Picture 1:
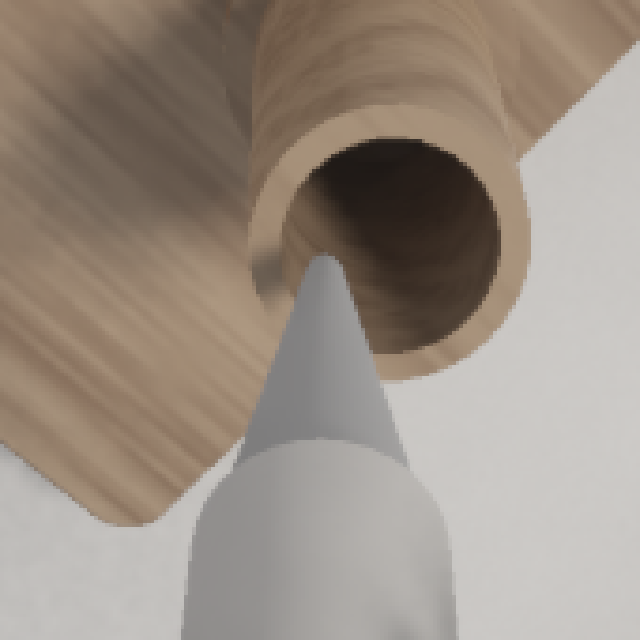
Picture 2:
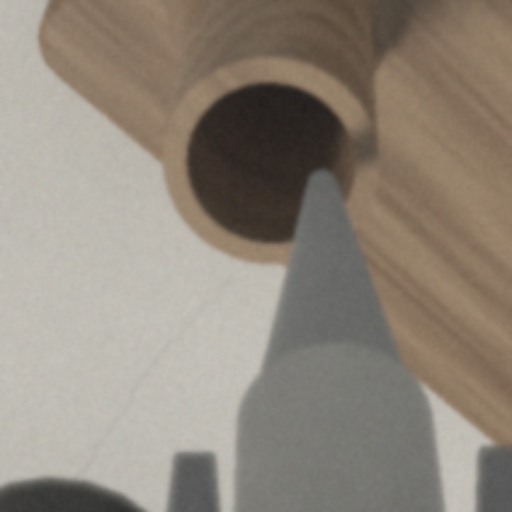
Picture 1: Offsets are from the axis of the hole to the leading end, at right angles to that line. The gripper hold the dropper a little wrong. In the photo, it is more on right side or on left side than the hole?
Left side
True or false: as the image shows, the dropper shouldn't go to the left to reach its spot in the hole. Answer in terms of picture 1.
True
